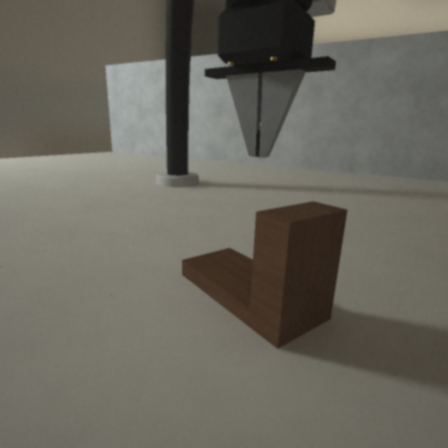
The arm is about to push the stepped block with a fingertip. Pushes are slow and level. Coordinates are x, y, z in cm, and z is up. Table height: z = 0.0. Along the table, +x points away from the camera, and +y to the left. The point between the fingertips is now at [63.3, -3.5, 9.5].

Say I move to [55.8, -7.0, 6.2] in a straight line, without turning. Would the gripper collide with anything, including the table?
Yes
